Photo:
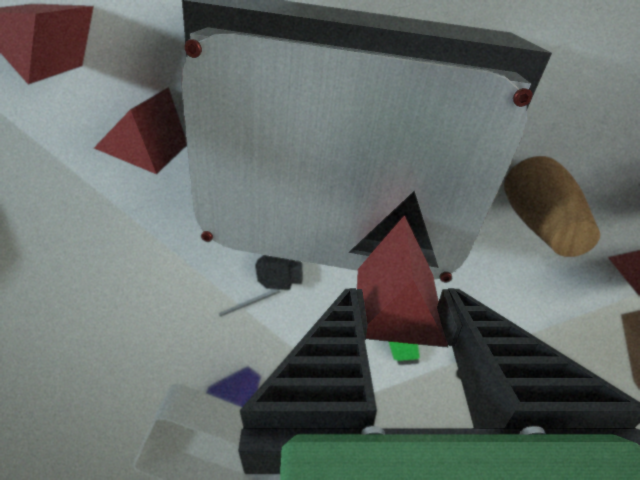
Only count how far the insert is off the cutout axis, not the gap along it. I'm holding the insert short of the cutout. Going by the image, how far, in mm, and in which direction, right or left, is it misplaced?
1.1 mm, left
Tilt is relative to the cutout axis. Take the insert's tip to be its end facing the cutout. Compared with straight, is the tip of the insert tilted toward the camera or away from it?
The tip is tilted 2.1° away from the camera.
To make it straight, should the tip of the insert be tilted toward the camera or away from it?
The tip should be tilted 2.1° toward the camera.
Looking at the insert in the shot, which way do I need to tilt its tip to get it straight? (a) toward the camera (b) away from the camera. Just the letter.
a
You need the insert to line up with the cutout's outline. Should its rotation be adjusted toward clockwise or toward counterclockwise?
It should be adjusted toward clockwise.
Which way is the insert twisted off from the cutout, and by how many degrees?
Counterclockwise, 6.1°
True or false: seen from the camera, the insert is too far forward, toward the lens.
False
